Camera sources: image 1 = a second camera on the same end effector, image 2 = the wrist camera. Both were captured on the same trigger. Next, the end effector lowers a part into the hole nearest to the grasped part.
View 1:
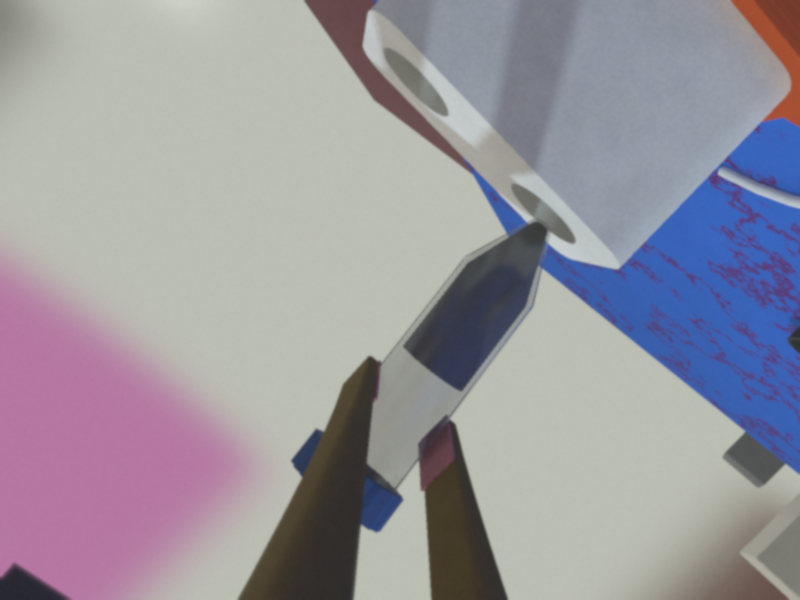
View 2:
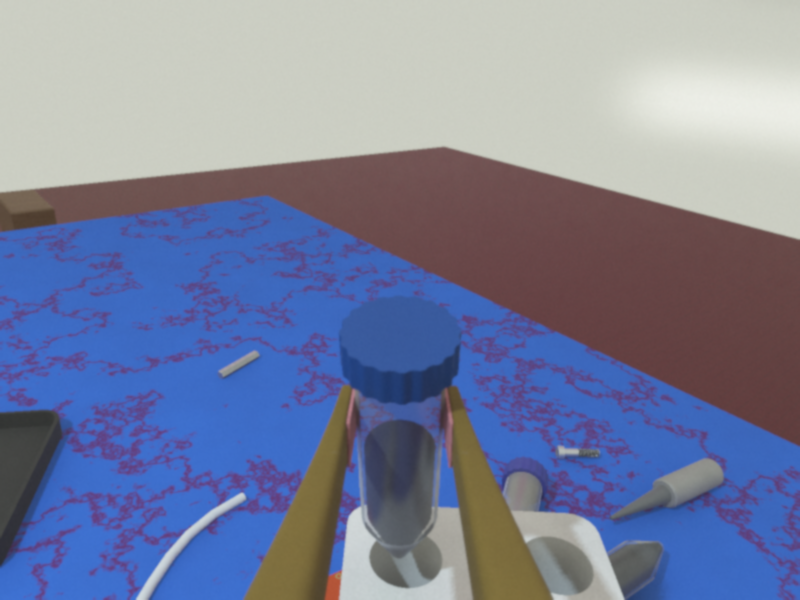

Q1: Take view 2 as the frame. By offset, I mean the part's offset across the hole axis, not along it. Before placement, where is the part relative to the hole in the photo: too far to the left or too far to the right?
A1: It's too far to the left.
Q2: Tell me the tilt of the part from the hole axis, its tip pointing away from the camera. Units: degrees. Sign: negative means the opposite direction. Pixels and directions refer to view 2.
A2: 12
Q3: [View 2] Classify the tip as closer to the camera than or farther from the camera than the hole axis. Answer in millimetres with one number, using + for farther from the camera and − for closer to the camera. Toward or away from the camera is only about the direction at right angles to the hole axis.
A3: 1
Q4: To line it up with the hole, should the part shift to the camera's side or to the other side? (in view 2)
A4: the camera's side
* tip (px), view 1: x=542, y=224
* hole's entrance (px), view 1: x=542, y=213
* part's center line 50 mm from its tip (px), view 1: x=432, y=368
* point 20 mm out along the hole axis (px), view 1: x=491, y=267
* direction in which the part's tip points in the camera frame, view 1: [0.61, -0.77, 0.15]
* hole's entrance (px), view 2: x=405, y=557
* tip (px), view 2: x=399, y=550
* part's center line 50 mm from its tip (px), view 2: x=399, y=446
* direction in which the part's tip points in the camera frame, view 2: [0.00, 0.81, 0.59]
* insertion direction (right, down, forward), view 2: [-0.06, 0.91, 0.41]
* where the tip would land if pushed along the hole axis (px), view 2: x=398, y=554
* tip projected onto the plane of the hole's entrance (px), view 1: x=547, y=219
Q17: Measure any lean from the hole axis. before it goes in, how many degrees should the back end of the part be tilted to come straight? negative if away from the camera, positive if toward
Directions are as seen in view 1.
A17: -11°
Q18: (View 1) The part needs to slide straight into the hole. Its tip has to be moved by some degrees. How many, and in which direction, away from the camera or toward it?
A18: 11 degrees, toward the camera.
